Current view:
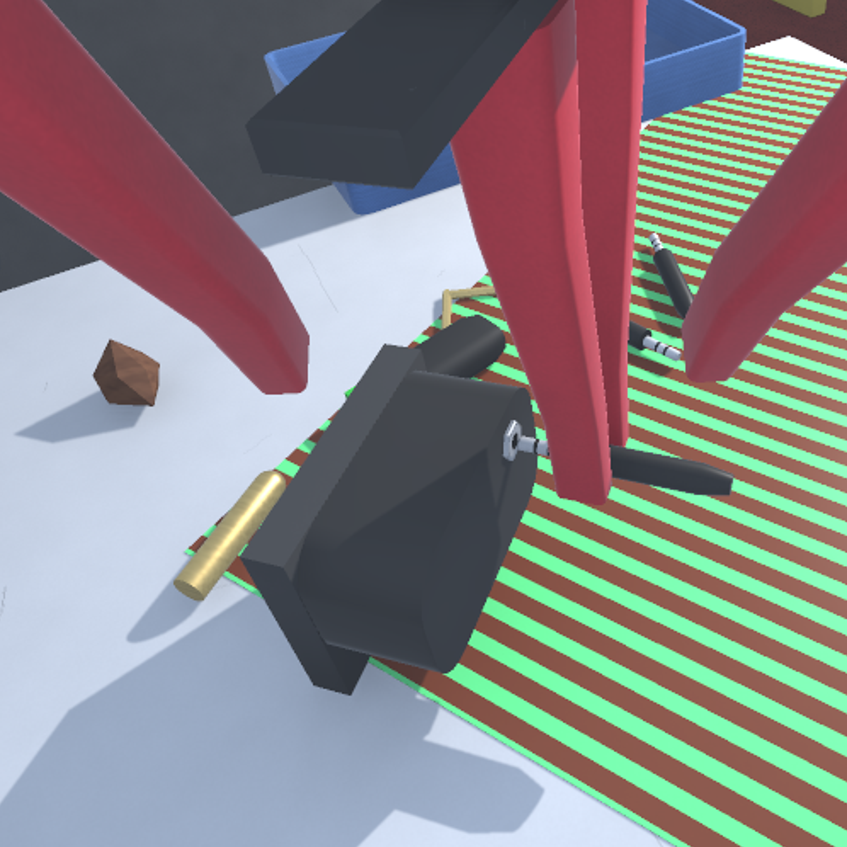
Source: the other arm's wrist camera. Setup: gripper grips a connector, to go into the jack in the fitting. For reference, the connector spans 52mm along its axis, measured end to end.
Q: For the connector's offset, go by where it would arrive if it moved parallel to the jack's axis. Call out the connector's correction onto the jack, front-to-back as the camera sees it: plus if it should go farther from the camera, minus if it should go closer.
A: -3 mm
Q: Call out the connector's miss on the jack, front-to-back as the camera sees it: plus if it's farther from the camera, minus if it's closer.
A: +3 mm
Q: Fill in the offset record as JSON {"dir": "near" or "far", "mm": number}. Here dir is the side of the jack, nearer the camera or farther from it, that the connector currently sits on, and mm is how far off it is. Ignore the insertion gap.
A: {"dir": "far", "mm": 3}
